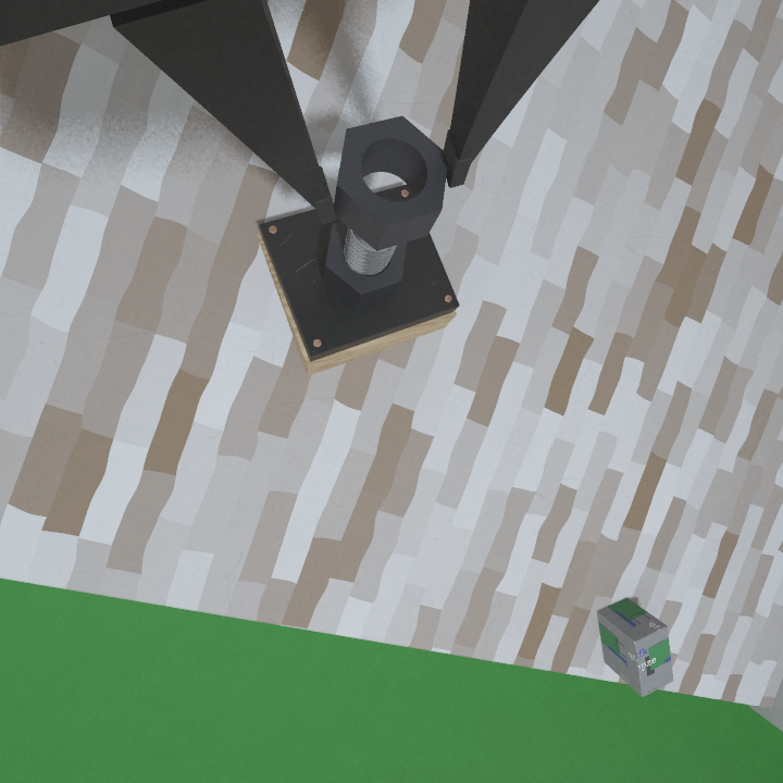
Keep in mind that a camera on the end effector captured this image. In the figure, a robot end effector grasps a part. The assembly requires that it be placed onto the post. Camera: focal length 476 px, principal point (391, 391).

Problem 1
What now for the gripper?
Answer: It's lined up and straight, so push it straight on.

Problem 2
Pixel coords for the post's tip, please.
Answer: (375, 226)

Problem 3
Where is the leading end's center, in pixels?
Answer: (384, 200)

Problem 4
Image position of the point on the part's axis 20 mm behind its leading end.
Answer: (394, 170)

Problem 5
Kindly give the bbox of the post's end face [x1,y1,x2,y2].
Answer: [351, 204, 399, 249]

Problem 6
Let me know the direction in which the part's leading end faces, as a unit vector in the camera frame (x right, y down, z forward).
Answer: [-0.19, 0.15, 0.97]

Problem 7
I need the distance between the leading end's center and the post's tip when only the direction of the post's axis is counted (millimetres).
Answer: 22 mm

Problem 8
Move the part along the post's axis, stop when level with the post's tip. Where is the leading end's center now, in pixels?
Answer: (375, 226)

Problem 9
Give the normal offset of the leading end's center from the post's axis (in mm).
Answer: 0 mm
